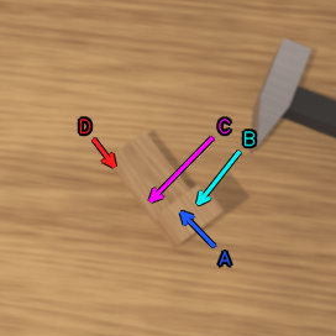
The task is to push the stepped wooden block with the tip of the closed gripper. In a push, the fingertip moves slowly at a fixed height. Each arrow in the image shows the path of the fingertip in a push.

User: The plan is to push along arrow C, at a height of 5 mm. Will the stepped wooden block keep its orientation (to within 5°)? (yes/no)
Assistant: no
